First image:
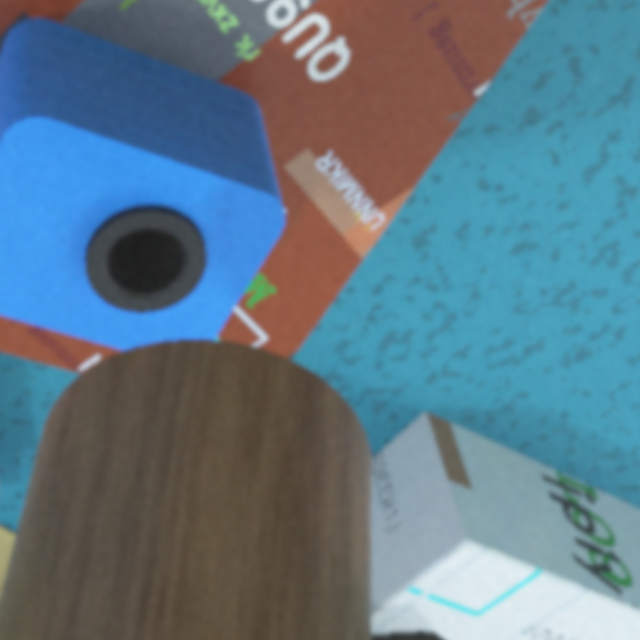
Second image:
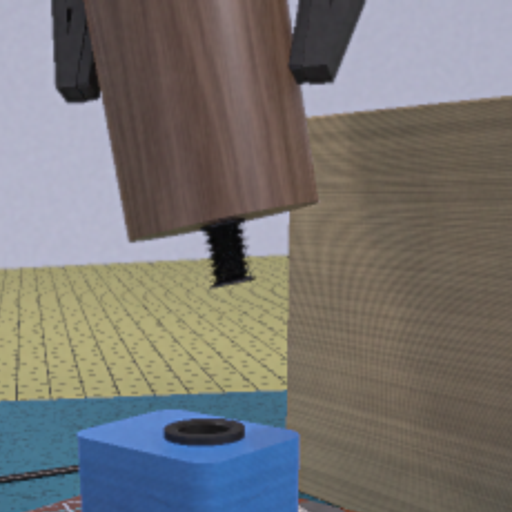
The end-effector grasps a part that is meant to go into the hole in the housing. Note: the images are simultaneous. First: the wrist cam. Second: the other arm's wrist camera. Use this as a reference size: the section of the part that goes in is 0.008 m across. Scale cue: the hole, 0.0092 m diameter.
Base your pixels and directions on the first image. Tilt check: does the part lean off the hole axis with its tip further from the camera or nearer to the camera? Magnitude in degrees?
further, 3 deg

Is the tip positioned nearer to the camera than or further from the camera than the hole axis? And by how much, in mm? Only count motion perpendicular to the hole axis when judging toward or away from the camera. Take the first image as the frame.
nearer, 0.5 mm

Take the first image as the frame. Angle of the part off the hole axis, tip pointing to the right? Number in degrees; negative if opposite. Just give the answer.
+10

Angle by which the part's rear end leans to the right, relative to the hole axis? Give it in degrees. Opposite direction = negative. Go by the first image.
-10
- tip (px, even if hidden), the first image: [210, 400]
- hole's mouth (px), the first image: [146, 264]
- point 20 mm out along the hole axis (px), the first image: [157, 381]
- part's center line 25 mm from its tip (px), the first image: [185, 588]
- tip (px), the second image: [233, 284]
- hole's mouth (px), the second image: [204, 427]
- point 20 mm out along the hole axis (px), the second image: [202, 312]
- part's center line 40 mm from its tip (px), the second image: [189, 28]
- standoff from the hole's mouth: 24.5 mm
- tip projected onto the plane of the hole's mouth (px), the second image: [233, 427]
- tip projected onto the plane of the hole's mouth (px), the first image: [189, 254]

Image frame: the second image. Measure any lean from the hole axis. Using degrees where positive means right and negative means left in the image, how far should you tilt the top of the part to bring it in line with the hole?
9°

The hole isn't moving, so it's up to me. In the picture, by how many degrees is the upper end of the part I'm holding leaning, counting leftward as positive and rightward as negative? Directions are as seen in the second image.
9°

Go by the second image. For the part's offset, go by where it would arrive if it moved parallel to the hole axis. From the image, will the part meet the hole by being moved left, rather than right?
Yes

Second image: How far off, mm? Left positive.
-5.2 mm
